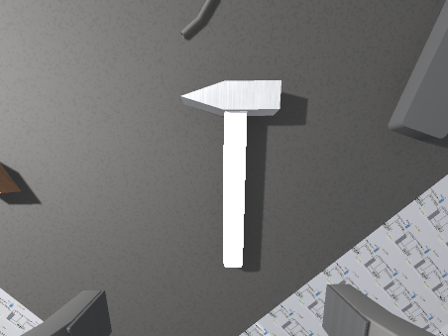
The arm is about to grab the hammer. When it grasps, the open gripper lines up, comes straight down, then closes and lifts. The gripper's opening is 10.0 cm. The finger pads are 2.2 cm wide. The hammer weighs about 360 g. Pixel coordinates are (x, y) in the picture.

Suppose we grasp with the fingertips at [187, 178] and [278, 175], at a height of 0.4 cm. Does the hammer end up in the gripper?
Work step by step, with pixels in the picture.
Way in: clear.
The fingers overlap it by 1.4 cm from their tips.
Width at the pads: 2.1 cm
Once gripped, the pads press on it head-on.
Weight: about 360 g
Center of mass: [238, 110], 6.5 cm horizontally from the middle of where it's gripped
The pads can hold that.
Answer: Yes.
